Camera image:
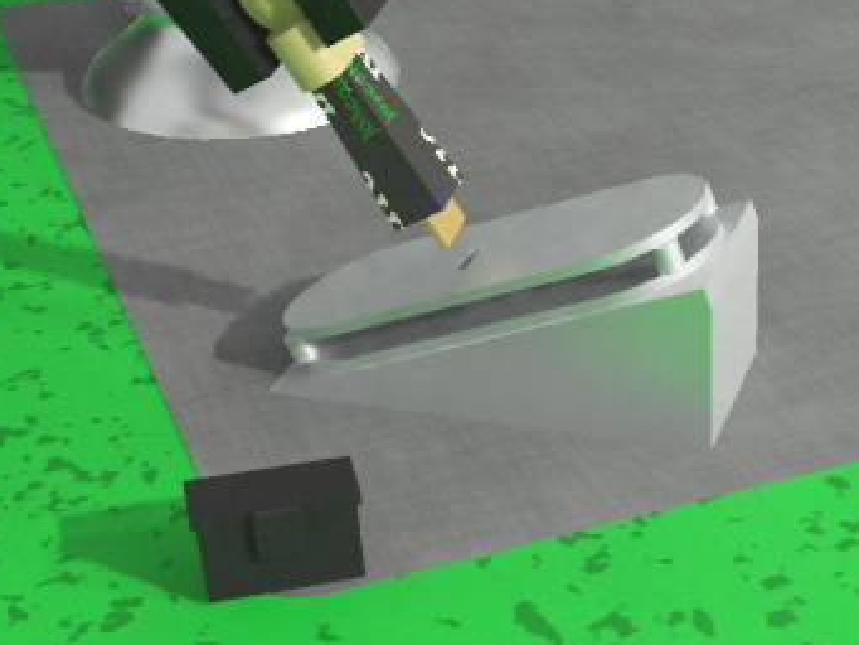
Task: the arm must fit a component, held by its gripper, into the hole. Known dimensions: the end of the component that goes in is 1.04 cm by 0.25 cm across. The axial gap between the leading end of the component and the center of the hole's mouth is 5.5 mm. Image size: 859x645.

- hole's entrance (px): [467, 258]
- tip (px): [451, 235]
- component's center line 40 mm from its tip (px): [318, 43]
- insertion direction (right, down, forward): [0.34, 0.82, 0.46]
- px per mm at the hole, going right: 5.6
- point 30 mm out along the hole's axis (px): [397, 104]
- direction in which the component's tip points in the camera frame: [0.48, 0.72, 0.50]
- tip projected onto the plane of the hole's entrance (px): [464, 262]

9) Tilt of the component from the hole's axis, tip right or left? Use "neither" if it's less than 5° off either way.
right

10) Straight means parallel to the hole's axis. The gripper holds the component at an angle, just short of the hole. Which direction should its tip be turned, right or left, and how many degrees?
Left, 10 degrees
